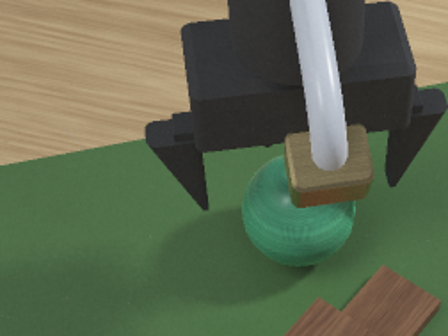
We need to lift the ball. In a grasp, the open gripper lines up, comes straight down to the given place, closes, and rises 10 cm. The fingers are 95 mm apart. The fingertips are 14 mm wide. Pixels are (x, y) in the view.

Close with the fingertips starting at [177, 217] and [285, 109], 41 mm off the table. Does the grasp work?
No
